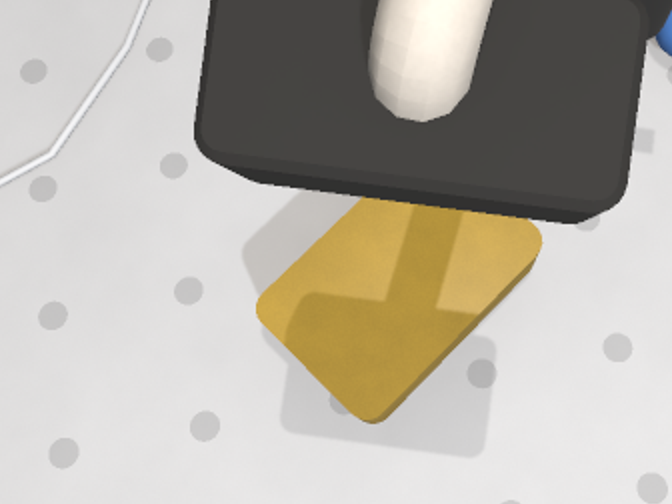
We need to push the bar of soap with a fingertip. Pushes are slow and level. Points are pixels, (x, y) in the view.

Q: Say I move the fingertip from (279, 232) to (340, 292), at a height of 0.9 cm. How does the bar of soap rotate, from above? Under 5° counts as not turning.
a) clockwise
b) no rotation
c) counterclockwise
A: c
